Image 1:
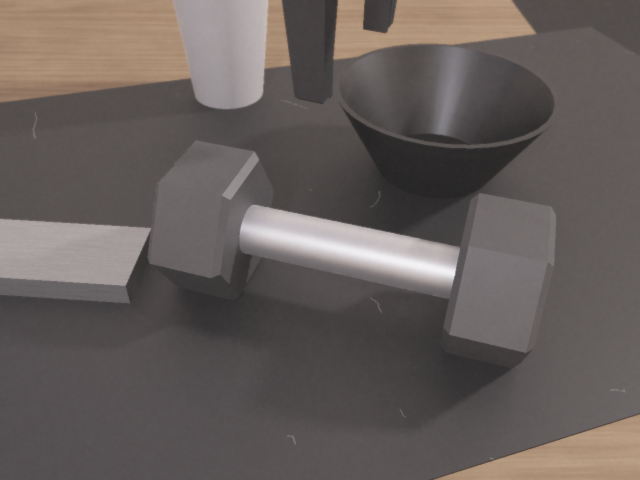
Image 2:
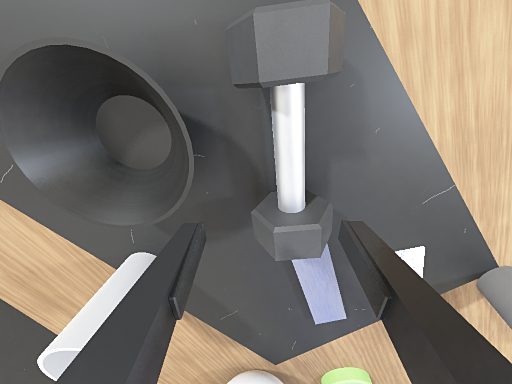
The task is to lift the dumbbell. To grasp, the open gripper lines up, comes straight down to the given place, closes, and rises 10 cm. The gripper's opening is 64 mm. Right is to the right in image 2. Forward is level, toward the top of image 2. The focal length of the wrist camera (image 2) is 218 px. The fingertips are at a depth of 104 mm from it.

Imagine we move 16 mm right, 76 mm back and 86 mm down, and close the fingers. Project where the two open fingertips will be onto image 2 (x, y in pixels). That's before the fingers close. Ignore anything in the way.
(248, 237) and (313, 236)

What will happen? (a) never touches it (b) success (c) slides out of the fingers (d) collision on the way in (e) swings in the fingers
d

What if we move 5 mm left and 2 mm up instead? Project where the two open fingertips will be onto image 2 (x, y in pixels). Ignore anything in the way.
(194, 232) and (330, 231)

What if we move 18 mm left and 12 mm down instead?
(177, 215) and (298, 214)

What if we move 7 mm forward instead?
(203, 219) and (341, 217)

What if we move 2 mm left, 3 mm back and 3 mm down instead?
(202, 232) and (331, 231)

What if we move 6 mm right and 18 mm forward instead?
(215, 198) and (361, 196)

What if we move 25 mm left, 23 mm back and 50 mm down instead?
(188, 212) and (276, 211)

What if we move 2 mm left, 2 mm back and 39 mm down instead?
(215, 194) and (315, 193)
